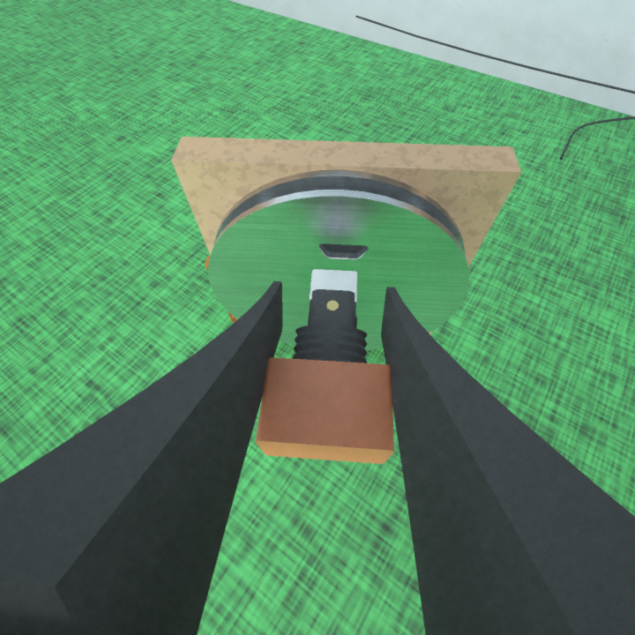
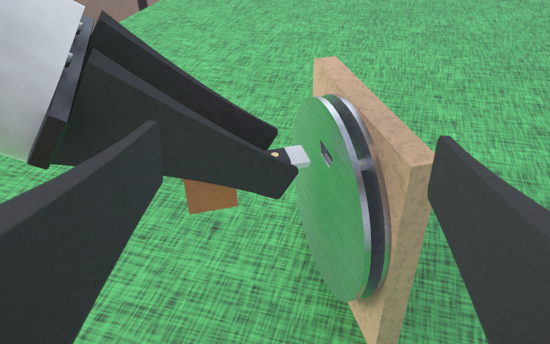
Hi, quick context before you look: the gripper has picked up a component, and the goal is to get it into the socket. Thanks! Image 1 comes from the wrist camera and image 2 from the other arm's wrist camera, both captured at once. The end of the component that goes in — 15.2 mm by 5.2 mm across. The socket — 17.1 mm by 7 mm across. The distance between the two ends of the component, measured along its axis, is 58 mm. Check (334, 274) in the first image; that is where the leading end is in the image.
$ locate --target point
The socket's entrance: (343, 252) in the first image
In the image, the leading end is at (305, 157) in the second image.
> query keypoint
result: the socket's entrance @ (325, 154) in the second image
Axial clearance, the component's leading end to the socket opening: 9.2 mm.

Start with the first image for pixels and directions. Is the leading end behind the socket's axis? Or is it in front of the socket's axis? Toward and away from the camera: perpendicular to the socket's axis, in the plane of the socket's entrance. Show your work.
The first image: leading end at (334, 274), socket at (343, 252)
The second image: leading end at (305, 157), socket at (325, 154)
Let g be the gap along the axis, d the offset away from the first image's camera, and s the offset to the right in the first image
s ≈ -2.5 mm
In the first image it looks 7.7 mm out along the axis: 0.75 g + 0.66 d + 0.01 s = 7.7
In the second image it looks -0.4 mm across the axis (down is positive): 0.82 d + 0.57 s = -0.4
Solving: g = 9.2 mm, d = 1.2 mm
Answer: Behind

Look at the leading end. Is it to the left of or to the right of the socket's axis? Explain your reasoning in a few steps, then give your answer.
Leading end at (334, 274), socket at (343, 252)
Gap along the axis ≈ 9.2 mm
Pushed straight in, it lands at (335, 254)
Its miss has a component of 7.2 px to the left
Scale that way ≈ 2.82 px/mm
Offset = 7.2 / 2.82 = 2.6 mm
Answer: Left
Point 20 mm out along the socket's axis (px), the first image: (341, 298)
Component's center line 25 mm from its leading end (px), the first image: (330, 339)
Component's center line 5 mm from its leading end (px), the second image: (295, 158)
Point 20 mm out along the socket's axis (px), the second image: (285, 161)
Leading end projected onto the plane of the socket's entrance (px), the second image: (323, 154)

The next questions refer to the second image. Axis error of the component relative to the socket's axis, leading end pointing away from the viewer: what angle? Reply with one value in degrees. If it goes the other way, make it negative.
0

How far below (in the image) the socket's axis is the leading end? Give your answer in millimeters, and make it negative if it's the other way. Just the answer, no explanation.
-0.4
